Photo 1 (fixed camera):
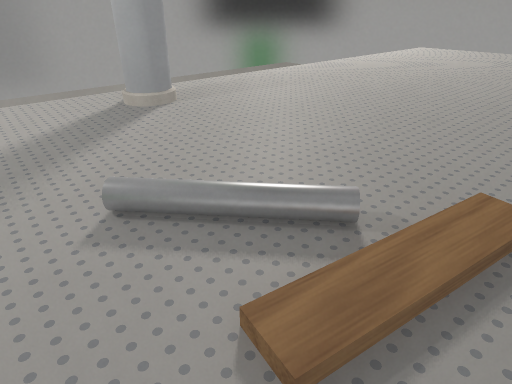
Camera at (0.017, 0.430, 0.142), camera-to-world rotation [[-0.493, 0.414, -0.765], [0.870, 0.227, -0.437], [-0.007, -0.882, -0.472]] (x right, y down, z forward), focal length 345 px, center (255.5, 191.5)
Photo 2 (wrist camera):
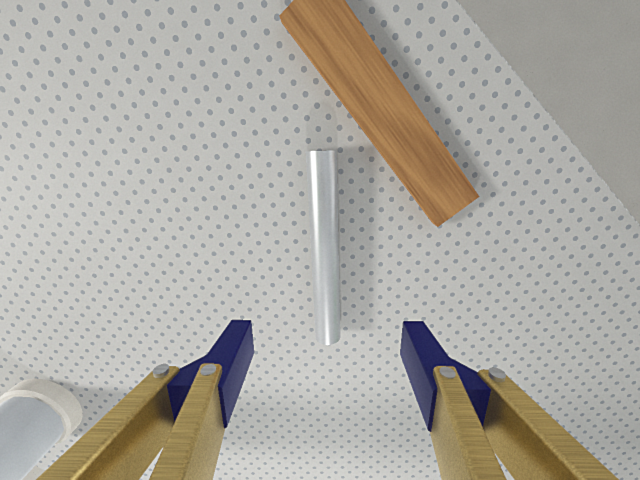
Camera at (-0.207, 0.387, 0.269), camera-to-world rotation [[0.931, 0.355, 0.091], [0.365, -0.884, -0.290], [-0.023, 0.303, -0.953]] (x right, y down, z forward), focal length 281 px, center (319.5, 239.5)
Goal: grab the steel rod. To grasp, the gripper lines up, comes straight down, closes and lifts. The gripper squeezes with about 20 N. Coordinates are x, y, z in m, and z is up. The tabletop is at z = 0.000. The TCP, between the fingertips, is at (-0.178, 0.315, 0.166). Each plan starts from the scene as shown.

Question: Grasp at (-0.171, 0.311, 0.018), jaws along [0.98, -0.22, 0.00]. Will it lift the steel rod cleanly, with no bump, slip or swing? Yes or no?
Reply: No

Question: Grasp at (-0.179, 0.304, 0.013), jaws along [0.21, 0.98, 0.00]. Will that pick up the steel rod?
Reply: No.

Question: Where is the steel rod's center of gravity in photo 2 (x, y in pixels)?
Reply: (324, 253)

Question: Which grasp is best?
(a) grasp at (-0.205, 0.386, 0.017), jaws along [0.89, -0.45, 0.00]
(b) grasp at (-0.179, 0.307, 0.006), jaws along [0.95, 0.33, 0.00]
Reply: (b)

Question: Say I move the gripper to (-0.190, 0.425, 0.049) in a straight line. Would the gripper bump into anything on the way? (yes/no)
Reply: no

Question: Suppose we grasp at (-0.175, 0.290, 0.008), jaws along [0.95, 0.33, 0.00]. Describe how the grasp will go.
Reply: It's held firmly, and lifts cleanly.
